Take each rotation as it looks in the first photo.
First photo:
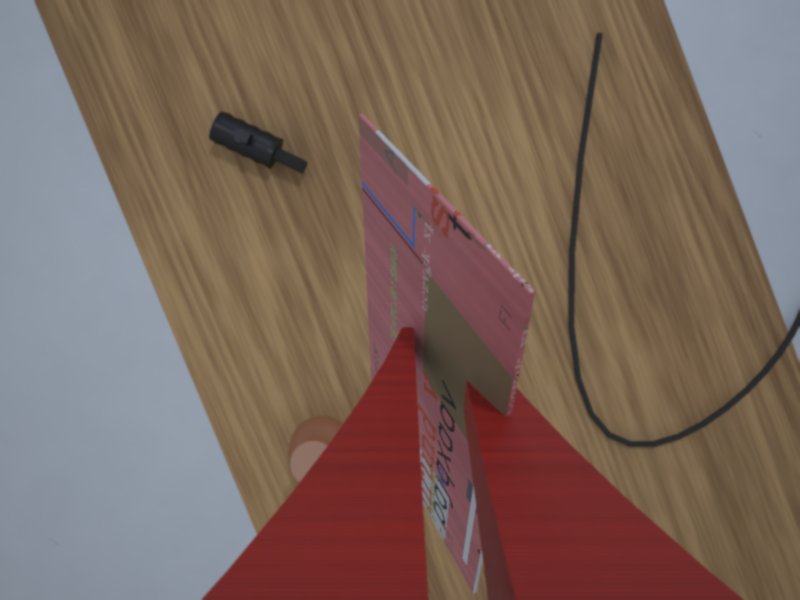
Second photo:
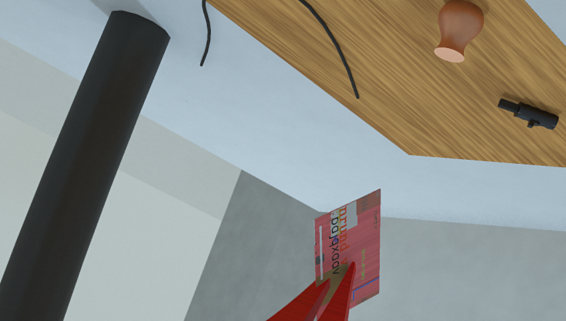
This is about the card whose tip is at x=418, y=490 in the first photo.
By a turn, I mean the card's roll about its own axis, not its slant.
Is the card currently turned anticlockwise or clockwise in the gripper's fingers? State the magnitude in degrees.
25.3 degrees anticlockwise

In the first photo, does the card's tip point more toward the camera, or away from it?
away

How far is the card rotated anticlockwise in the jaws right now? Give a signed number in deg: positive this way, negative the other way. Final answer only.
25.3
